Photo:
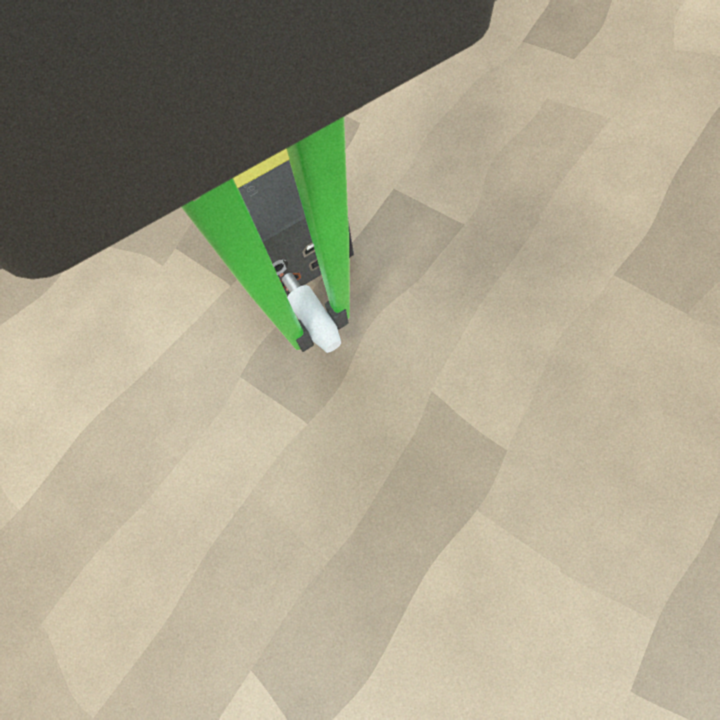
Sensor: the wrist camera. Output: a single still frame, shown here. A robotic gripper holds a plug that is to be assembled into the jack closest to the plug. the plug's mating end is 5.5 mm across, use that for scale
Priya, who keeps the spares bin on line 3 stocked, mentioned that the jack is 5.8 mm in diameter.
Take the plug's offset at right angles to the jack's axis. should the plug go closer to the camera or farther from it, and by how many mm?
farther from the camera, 3.2 mm
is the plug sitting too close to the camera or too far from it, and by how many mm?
too close to the camera, 3.2 mm
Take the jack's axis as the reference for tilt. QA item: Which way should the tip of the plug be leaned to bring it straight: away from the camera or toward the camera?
The tip should be leaned 2° away from the camera.
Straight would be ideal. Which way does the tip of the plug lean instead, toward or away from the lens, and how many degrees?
Toward the lens, 2°
